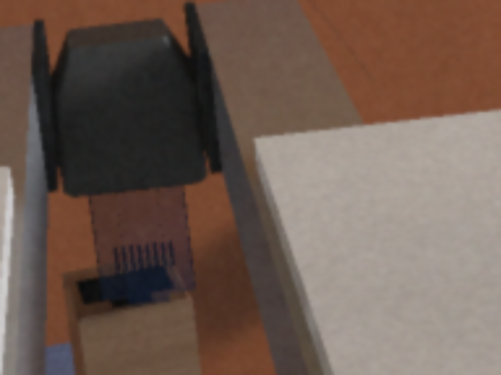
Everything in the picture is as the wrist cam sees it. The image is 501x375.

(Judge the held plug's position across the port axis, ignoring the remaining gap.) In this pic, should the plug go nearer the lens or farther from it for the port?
Farther
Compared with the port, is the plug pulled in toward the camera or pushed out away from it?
Pulled in
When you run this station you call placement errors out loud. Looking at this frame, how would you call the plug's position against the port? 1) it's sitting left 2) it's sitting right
2
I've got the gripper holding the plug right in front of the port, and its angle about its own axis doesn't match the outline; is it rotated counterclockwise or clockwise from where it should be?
It's rotated 8.8° clockwise from where it should be.
